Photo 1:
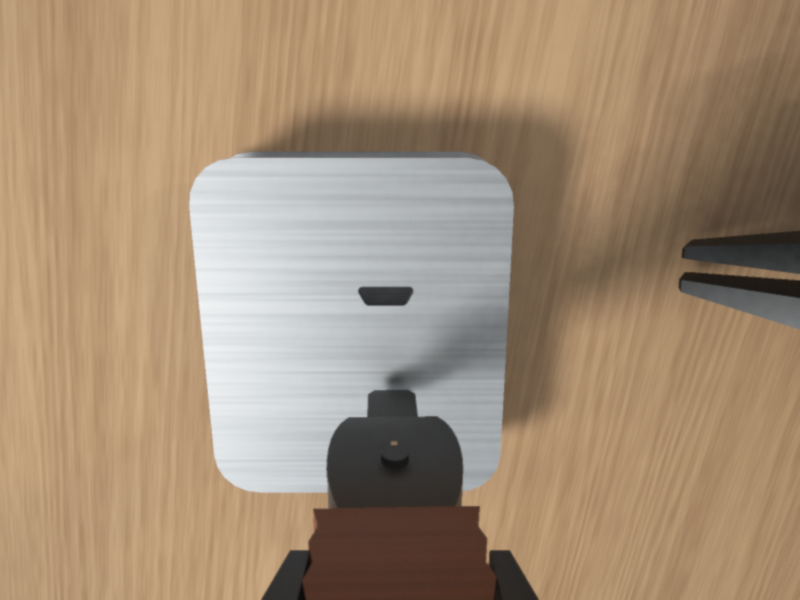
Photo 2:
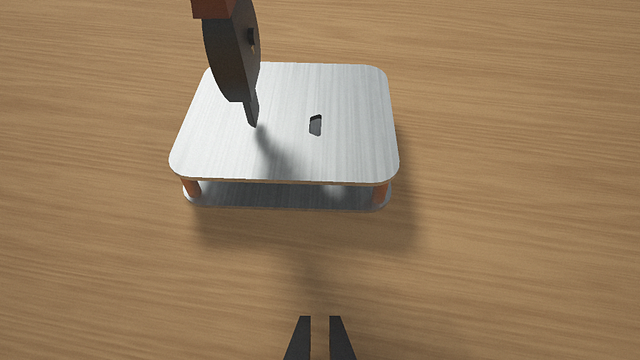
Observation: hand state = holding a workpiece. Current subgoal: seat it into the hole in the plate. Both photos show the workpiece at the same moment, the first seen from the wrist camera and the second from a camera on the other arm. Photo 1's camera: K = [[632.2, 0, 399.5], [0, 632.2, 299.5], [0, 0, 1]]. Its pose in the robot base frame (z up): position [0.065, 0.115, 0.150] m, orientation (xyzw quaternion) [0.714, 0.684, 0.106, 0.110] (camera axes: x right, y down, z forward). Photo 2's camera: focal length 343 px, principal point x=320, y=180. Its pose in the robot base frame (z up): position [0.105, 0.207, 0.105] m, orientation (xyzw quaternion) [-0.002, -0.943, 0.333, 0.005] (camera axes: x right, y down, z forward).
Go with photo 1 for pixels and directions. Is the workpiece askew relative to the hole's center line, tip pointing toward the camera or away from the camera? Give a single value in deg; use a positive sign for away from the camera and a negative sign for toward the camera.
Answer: -2
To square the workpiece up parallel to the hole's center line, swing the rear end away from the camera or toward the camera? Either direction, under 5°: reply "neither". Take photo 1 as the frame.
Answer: neither
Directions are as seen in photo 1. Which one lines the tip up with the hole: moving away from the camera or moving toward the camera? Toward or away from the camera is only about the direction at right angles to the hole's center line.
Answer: toward
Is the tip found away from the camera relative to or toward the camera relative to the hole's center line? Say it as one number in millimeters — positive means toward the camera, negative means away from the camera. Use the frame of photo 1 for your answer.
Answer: -22
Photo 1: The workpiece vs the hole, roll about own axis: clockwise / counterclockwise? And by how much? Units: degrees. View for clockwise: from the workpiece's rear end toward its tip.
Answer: 0°
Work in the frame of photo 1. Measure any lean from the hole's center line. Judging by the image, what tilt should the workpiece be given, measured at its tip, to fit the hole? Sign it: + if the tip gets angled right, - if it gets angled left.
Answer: 2°
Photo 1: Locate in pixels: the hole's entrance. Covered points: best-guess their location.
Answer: x=385, y=296
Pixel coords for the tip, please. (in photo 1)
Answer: x=391, y=393
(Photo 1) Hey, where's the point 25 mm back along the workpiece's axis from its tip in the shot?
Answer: x=393, y=457
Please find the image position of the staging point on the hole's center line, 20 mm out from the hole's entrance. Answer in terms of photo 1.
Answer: x=383, y=327
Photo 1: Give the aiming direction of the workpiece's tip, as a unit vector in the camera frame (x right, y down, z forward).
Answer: [-0.03, -0.34, 0.94]
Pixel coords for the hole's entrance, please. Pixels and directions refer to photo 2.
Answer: x=315, y=124
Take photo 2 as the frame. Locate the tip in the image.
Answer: x=254, y=120
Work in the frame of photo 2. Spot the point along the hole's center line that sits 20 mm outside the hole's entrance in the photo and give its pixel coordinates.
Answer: x=315, y=79
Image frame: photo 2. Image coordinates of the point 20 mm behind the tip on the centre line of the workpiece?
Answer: x=243, y=74
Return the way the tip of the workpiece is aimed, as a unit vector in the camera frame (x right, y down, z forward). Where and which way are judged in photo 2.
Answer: [0.03, 0.60, 0.80]
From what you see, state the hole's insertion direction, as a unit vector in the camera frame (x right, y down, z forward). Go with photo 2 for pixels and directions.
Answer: [-0.01, 0.63, 0.78]
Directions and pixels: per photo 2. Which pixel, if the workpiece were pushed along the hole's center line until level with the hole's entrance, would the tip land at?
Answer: x=255, y=125
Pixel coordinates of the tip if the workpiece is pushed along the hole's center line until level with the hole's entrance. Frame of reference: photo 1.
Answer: x=391, y=389
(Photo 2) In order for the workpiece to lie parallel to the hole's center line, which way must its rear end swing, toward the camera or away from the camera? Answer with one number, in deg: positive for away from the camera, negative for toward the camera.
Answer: +1
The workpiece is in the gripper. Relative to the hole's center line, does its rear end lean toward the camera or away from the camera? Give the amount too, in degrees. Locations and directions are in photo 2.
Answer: 1° toward
